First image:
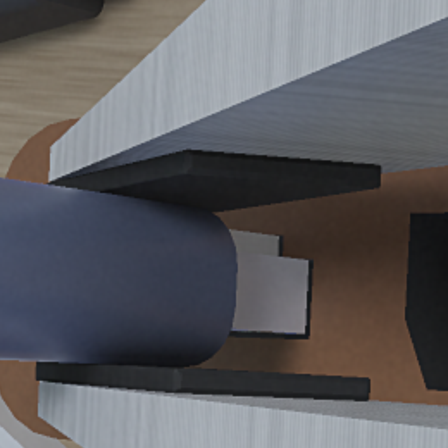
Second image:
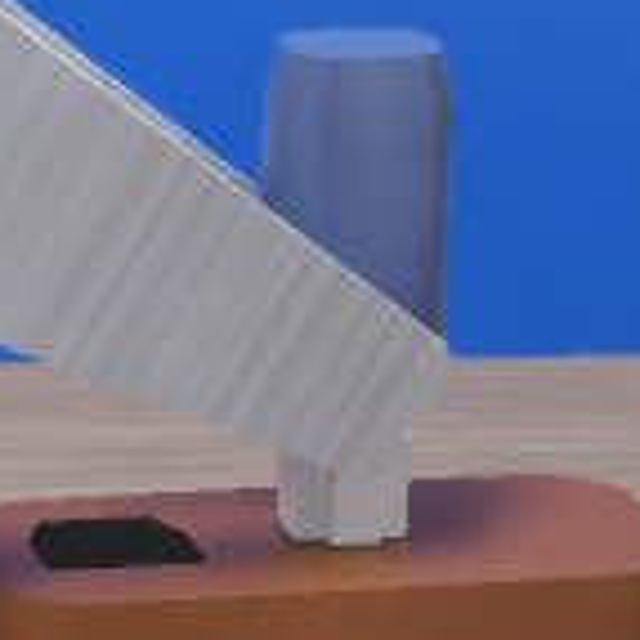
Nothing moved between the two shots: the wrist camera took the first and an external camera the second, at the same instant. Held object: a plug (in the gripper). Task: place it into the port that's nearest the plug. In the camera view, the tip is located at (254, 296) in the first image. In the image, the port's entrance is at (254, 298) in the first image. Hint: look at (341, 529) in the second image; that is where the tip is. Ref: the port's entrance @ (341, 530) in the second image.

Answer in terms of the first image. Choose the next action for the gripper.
It's lined up and straight, so slide it straight in.
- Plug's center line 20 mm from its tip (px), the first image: (119, 283)
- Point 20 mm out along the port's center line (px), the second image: (349, 337)
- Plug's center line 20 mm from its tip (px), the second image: (349, 336)
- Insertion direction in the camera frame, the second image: [-0.02, 0.93, 0.37]
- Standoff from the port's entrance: 0.2 mm
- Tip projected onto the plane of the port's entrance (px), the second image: (341, 530)
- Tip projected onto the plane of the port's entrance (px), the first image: (255, 296)

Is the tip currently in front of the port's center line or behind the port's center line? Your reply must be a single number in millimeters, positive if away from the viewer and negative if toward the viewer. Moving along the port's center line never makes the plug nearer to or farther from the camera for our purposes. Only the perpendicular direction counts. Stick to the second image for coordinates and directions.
-0.2

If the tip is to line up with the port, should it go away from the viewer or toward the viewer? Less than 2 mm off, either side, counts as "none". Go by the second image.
none
